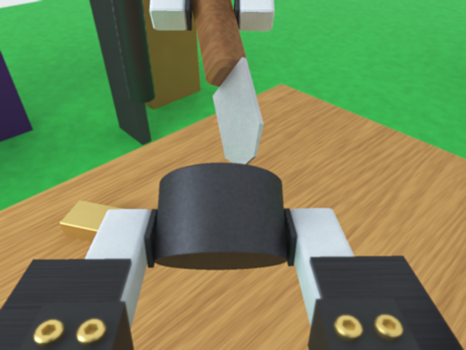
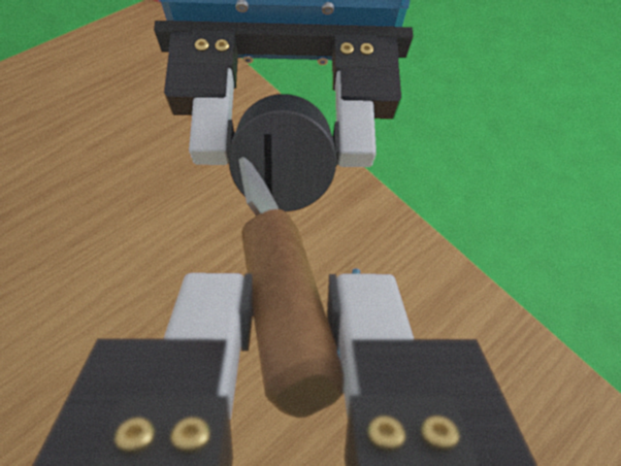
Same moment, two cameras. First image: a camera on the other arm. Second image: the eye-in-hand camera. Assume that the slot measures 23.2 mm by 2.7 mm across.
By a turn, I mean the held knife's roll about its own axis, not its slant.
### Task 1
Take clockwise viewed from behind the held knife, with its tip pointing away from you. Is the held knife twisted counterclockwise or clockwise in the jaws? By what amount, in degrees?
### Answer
Counterclockwise, 29°

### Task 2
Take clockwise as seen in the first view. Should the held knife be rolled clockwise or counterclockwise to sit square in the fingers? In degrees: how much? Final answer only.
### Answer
Counterclockwise, 29°

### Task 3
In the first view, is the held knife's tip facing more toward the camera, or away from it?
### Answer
Toward

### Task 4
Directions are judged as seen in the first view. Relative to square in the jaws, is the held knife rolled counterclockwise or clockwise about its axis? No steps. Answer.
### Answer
Clockwise

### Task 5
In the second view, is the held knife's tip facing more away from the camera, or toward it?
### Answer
Away

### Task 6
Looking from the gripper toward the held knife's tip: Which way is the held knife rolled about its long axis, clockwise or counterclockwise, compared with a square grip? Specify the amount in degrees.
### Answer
Counterclockwise, 29°
